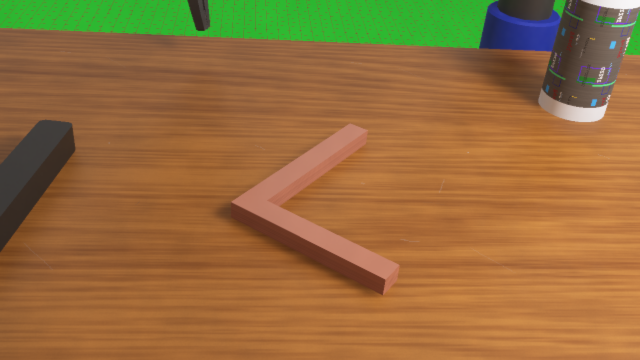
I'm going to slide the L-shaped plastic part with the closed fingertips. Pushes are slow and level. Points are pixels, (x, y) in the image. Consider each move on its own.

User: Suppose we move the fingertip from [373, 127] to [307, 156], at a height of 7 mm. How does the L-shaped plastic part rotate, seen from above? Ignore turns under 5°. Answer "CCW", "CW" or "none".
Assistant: CCW

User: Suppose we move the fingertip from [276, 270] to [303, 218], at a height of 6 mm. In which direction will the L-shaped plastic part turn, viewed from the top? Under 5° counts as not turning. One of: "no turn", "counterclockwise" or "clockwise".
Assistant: no turn

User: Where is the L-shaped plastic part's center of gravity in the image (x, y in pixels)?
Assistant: [311, 198]

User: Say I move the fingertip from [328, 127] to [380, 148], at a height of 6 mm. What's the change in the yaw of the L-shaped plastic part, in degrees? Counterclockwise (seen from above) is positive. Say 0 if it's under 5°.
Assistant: -18

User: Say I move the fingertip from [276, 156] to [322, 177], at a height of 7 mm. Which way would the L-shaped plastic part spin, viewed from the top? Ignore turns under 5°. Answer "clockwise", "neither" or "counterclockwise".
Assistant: clockwise

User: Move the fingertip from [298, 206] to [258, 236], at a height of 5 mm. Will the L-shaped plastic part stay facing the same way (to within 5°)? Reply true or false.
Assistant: true

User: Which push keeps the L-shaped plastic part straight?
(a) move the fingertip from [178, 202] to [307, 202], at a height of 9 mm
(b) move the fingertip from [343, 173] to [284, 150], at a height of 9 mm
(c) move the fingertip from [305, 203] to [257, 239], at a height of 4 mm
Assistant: (c)

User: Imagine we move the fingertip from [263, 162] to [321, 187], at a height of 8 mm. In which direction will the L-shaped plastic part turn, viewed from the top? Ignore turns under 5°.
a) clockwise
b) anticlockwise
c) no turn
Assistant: a

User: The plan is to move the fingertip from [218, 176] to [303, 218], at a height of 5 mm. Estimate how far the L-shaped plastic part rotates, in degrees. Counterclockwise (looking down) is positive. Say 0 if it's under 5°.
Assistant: 23

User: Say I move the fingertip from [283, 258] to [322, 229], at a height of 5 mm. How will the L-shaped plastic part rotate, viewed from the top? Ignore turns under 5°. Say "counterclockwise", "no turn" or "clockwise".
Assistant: counterclockwise
